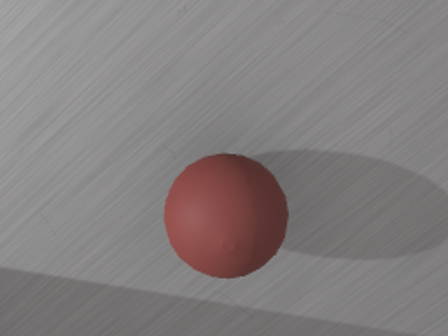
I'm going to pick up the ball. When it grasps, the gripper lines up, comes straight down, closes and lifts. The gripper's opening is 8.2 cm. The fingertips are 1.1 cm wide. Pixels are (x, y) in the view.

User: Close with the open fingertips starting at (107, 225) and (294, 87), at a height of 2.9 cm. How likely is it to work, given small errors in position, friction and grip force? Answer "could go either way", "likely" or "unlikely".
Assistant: unlikely
